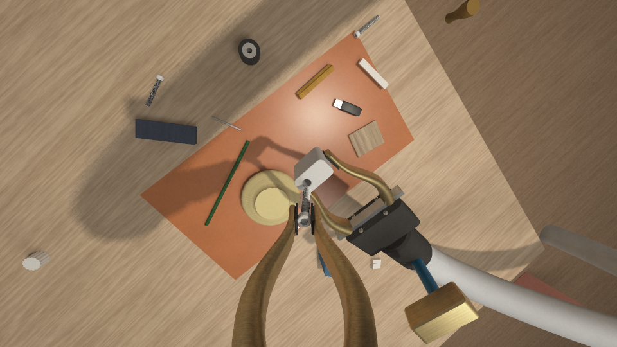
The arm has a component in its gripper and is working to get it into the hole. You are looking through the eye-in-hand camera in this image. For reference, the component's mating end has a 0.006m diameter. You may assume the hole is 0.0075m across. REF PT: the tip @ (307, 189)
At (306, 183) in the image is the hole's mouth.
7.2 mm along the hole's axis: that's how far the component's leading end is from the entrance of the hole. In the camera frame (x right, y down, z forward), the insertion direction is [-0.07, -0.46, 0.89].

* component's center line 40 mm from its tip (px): (304, 218)
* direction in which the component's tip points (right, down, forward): [0.04, -0.40, 0.92]
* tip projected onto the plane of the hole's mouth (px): (306, 185)
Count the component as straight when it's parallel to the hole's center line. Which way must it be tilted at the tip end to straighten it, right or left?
left
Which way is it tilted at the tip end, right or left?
right
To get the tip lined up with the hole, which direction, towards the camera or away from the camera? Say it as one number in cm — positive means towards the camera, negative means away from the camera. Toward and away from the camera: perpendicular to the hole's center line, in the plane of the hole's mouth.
+0.21
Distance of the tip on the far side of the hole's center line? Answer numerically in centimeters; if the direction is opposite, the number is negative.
+0.21
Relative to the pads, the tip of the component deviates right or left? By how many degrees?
right, 3°
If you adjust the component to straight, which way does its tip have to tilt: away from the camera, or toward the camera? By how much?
Toward the camera, 5 degrees
